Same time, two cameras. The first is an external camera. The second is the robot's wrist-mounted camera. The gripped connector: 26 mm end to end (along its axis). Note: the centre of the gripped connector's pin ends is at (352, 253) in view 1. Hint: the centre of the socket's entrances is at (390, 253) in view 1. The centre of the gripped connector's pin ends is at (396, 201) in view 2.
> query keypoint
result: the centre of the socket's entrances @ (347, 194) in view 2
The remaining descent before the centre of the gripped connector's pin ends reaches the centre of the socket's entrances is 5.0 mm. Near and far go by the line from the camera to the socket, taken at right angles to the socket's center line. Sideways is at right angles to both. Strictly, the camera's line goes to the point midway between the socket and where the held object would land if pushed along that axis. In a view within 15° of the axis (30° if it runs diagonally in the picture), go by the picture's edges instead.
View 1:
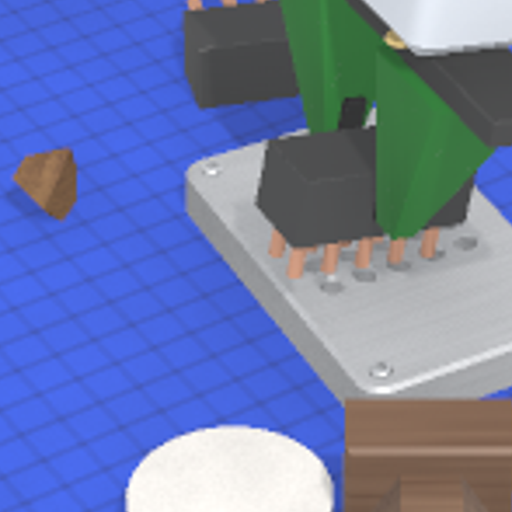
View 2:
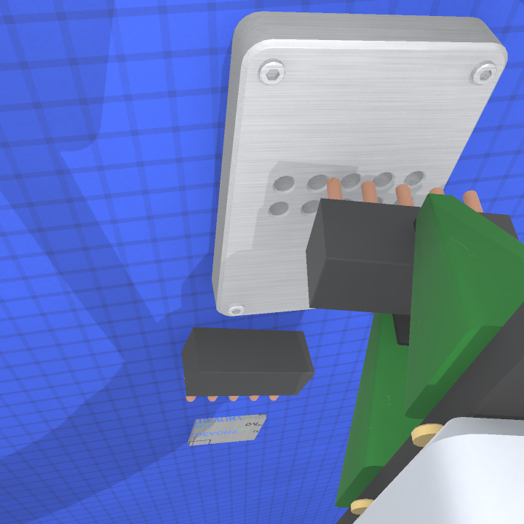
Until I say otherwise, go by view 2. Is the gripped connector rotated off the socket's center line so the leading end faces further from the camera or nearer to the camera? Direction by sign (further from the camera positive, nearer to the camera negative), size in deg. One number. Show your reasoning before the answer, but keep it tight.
If it were straight, the gripped connector would be seen about 51° from end-on
It's seen about 46° from end-on
Its back end leans 51 - 46 = 5° nearer to the camera, so its leading end points further from the camera
So: 5
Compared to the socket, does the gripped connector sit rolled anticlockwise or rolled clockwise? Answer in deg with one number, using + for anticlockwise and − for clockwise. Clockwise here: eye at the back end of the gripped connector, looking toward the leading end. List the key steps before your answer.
Across its leading end, its midline runs from (323, 194) to (468, 208)
Matched to the socket, that would run from (323, 194) to (468, 208)
So it's rolled about 0°
So: 0
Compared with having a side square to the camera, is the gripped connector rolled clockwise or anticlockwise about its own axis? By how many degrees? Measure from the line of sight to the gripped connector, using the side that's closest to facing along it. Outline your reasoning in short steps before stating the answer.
Across its leading end, its midline runs from (323, 194) to (468, 208)
Square to the camera, that would run from (323, 218) to (475, 183)
So it's rolled about 26° clockwise
So: Clockwise, 26°
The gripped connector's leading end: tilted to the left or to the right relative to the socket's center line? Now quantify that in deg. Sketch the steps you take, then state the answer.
Leading end at (396, 201)
20 mm back along its center line: (411, 268)
If it were straight, that would be at (428, 268)
The difference has a component of 16.0 px to the left
At about 4.89 px/mm, that's 16.0 / 4.89 = 3.3 mm
Its back end leans asin(3.3 / 20) = 9° that way, so its leading end points to the right
So: Right, 9°
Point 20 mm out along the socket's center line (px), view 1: (392, 177)
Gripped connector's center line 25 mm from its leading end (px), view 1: (374, 153)
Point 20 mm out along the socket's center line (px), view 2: (373, 259)
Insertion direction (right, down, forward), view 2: [-0.19, -0.77, 0.61]
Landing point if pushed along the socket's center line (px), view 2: (390, 186)
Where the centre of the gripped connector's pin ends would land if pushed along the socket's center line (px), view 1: (351, 272)
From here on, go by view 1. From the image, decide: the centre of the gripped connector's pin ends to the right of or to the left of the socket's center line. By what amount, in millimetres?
Left, 7.9 mm
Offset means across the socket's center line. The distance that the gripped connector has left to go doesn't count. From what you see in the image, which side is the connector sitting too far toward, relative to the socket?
The left
